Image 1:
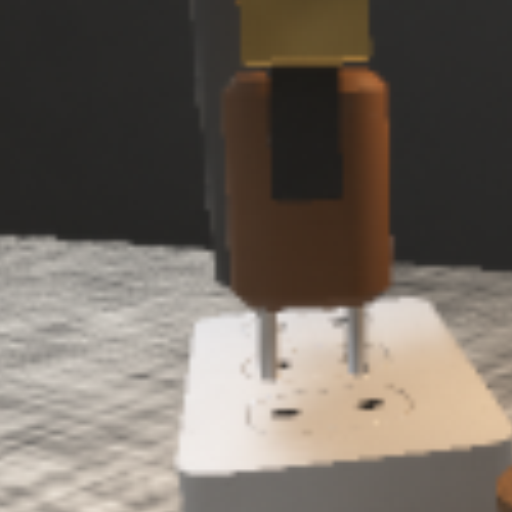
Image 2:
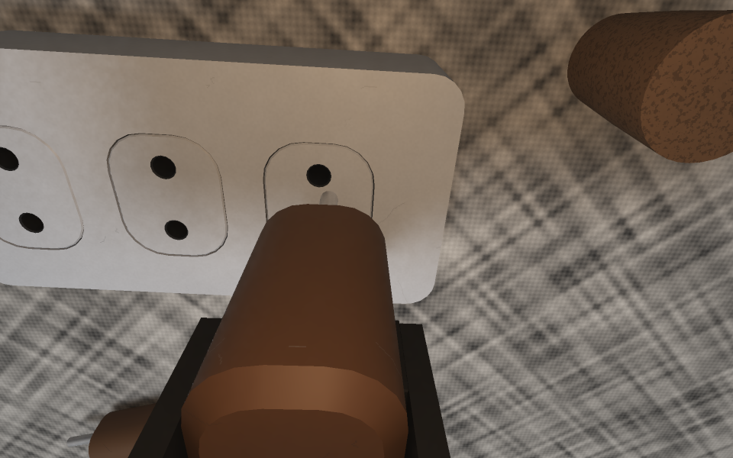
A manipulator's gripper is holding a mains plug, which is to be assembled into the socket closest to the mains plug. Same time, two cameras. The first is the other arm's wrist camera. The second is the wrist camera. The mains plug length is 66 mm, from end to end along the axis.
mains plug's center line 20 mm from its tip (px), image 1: x=310, y=287
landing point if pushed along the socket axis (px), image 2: x=331, y=216
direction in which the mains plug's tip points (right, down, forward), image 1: [0.03, 0.97, 0.24]
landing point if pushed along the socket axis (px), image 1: x=317, y=414
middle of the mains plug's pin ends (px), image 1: x=314, y=377
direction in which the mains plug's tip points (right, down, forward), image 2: [-0.02, -0.46, 0.89]
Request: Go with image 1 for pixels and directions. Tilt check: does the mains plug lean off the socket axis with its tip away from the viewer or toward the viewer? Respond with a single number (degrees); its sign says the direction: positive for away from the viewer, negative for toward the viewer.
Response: 1
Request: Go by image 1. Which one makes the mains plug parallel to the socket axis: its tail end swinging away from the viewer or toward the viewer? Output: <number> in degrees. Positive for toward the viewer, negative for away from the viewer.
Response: -1
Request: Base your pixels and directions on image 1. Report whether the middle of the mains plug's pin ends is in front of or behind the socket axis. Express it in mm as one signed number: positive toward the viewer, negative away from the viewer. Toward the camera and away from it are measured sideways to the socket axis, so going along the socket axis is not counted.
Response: 3.5
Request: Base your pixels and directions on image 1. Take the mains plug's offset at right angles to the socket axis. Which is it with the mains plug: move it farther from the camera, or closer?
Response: Move it farther from the camera, 3.5 mm.
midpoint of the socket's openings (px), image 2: x=319, y=207
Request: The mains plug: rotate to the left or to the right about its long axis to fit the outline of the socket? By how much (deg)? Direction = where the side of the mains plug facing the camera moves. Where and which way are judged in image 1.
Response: 0°
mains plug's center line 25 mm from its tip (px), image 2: x=321, y=288
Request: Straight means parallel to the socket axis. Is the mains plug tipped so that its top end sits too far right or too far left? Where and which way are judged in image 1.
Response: right
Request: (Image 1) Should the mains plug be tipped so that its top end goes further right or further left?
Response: left
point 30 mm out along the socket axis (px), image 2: x=303, y=272
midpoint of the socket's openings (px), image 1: x=327, y=408
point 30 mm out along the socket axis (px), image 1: x=315, y=276
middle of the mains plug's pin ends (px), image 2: x=328, y=232
